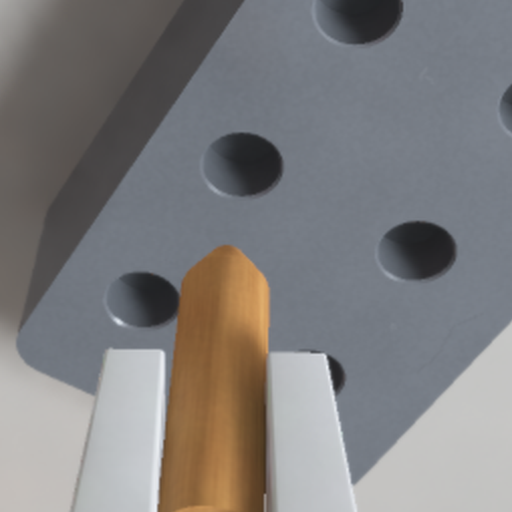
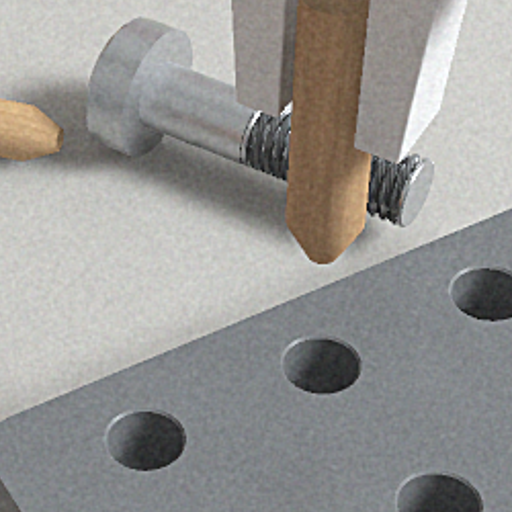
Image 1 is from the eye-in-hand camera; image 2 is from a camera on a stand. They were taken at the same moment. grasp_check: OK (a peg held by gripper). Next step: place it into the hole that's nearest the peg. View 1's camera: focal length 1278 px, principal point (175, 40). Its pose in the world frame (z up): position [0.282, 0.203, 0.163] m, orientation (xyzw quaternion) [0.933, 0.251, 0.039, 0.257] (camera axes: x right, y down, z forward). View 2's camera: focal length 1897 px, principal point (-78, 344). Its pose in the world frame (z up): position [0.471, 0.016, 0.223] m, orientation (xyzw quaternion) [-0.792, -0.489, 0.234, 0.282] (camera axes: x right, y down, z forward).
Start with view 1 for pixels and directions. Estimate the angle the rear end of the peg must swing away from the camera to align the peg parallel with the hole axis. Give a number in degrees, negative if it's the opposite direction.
2
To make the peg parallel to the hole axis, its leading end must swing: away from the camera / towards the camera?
Towards
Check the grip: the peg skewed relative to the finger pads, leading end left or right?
Right
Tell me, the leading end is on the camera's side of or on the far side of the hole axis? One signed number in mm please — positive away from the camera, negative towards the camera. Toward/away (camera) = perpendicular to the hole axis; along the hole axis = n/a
-0.8
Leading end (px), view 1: (227, 259)
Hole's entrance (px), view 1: (241, 166)
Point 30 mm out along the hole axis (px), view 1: (238, 327)
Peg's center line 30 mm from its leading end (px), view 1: (214, 455)
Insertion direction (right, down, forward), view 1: [0.06, -0.50, 0.86]
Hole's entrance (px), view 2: (320, 364)
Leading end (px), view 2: (322, 253)
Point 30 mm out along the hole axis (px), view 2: (335, 201)
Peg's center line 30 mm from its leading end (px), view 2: (337, 64)
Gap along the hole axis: 19.5 mm
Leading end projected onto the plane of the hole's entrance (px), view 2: (314, 355)
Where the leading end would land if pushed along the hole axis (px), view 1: (230, 161)
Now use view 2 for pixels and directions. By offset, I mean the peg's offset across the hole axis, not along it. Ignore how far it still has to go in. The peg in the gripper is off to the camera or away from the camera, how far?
Away from the camera, 1.4 mm.
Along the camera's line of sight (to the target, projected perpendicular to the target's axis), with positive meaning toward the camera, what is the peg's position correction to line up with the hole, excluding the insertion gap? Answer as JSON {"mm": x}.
{"mm": 1.4}
